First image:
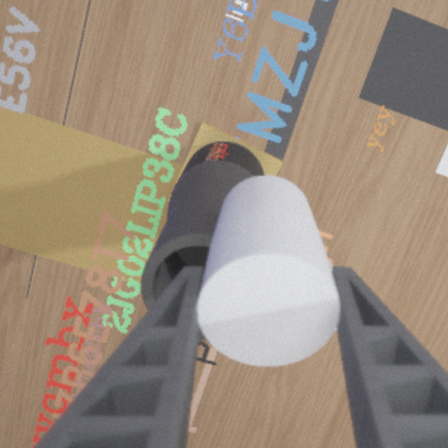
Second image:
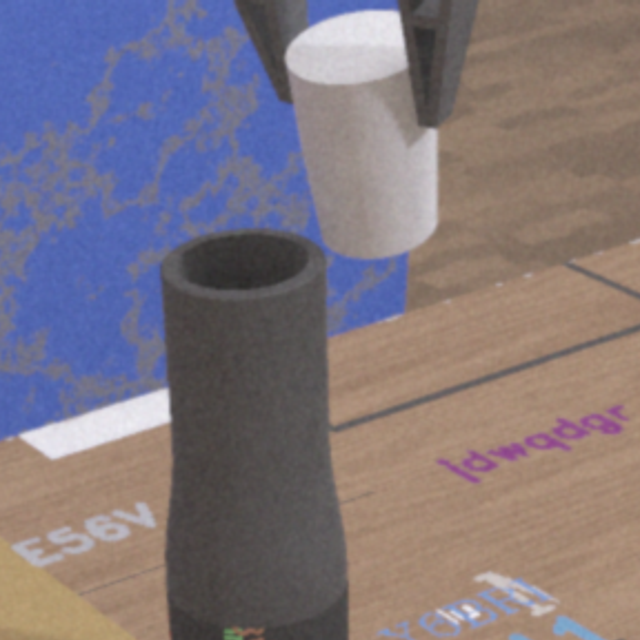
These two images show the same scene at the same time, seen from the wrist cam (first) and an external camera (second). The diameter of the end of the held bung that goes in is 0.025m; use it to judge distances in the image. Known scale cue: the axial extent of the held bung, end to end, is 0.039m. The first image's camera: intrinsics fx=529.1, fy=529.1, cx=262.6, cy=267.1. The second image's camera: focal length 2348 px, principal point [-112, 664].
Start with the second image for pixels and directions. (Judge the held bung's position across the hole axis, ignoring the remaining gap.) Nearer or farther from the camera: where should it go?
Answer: nearer

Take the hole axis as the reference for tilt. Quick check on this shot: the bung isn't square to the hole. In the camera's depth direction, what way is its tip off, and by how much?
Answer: Away from the camera, 8.1°

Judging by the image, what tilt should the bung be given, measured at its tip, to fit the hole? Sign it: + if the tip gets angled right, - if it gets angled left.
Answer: -5.2°

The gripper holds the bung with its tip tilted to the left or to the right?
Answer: The tip is tilted to the right.
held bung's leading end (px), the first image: [265, 216]
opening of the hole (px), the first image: [200, 290]
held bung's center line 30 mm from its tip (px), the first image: [267, 286]
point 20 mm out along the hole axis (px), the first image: [191, 328]
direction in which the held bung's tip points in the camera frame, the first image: [-0.01, -0.55, 0.84]
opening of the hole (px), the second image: [242, 261]
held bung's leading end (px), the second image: [378, 226]
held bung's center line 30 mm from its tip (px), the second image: [363, 89]
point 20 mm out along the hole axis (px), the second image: [238, 164]
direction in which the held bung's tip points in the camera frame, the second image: [0.23, 0.73, 0.64]
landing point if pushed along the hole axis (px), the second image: [378, 236]
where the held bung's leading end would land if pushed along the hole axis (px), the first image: [265, 214]

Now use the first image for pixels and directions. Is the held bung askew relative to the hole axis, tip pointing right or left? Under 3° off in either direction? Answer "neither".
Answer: neither

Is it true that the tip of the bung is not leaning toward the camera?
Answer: No
